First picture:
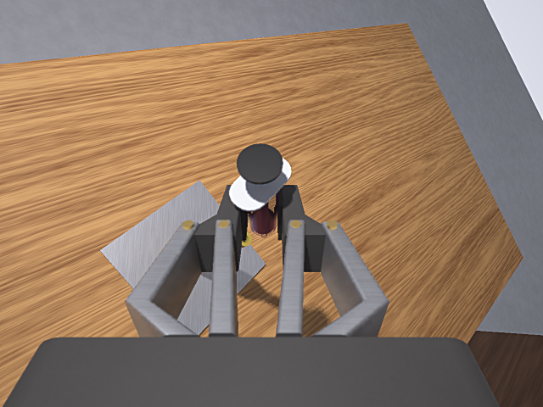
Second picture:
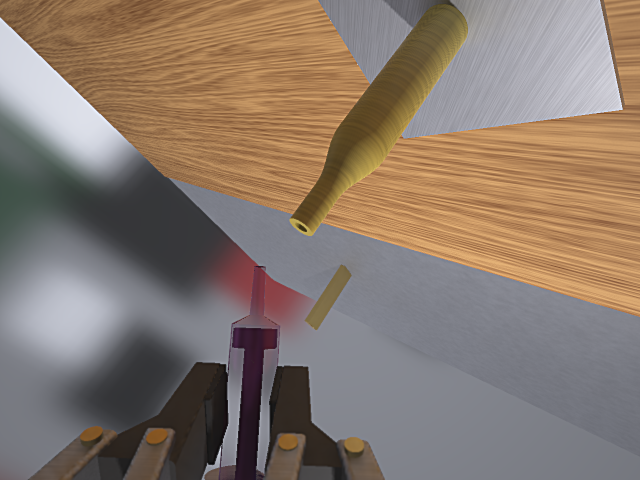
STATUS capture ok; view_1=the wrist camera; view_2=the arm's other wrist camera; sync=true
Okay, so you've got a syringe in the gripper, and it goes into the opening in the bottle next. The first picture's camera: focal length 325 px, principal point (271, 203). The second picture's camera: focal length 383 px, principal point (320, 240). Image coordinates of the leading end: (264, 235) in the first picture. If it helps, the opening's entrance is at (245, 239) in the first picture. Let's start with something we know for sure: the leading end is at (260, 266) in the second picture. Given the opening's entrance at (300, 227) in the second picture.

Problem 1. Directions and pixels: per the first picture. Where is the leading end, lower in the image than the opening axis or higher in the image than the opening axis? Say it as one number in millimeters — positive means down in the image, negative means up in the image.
1.9
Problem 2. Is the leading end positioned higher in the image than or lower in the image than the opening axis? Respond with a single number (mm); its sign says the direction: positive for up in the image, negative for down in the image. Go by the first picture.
-1.9
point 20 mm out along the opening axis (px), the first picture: (259, 234)
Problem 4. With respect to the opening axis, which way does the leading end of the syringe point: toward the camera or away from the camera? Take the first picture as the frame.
away
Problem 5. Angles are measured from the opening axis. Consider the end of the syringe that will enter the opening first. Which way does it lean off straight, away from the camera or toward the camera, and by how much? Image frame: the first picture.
Away from the camera, 25°
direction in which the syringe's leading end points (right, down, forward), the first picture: [0.00, 0.45, 0.89]
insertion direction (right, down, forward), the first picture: [-0.51, 0.25, 0.82]
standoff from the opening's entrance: 19.9 mm
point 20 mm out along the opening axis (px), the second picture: (268, 272)
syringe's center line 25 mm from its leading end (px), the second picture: (254, 342)
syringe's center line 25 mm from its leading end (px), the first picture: (263, 219)
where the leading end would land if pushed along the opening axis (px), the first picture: (249, 240)
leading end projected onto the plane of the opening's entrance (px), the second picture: (292, 221)
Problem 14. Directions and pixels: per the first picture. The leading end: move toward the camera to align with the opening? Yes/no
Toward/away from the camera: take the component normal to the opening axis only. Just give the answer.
yes
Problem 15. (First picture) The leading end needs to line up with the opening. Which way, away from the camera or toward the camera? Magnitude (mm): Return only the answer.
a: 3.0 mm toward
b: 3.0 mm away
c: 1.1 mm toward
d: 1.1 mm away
a
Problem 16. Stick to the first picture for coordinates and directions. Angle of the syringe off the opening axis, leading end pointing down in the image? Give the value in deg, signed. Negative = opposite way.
20
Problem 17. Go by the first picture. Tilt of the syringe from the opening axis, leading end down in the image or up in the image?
down
